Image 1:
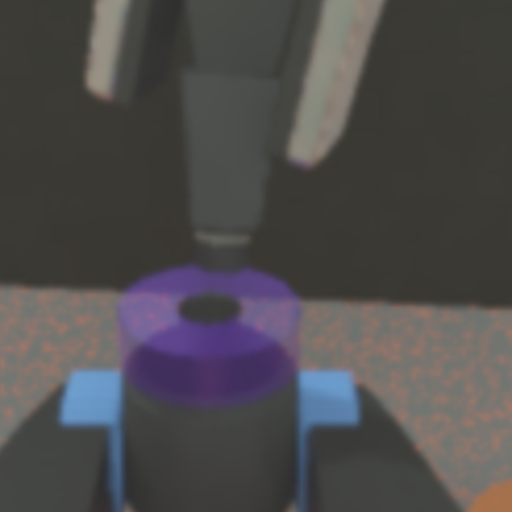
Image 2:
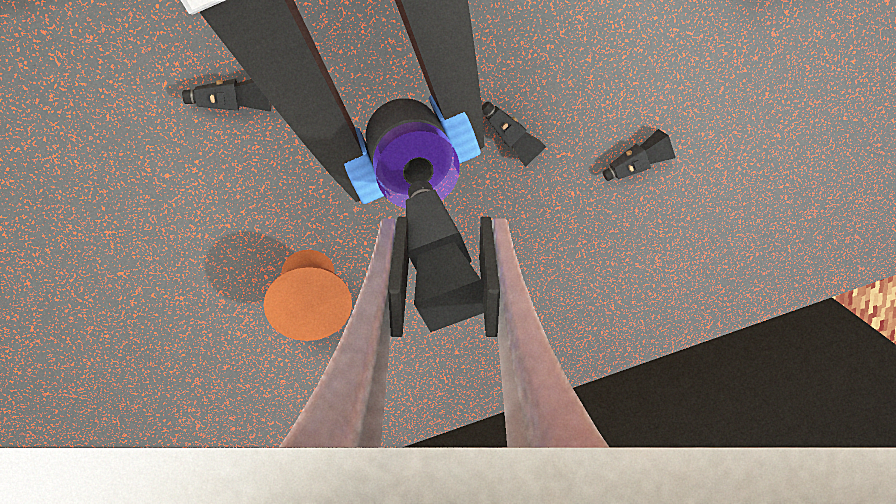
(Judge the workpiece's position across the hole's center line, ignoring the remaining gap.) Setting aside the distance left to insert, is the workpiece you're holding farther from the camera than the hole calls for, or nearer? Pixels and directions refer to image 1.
Farther
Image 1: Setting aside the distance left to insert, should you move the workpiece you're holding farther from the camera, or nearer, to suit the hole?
Nearer
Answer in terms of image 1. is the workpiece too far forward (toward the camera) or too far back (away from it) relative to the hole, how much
too far back, 2.4 mm
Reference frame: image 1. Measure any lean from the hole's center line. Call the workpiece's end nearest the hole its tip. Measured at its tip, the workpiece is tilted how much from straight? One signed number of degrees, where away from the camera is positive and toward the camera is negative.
-15°
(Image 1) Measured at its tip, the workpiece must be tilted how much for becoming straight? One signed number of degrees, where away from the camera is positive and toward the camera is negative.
+15°
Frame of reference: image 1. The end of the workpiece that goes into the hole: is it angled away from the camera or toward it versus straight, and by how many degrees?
Toward the camera, 15°
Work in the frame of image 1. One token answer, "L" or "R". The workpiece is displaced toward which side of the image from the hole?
R
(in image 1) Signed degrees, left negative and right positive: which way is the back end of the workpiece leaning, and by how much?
+4°
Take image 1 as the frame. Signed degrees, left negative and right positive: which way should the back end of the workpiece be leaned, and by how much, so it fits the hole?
-4°
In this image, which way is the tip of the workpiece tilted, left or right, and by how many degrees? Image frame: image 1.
Left, 4 degrees
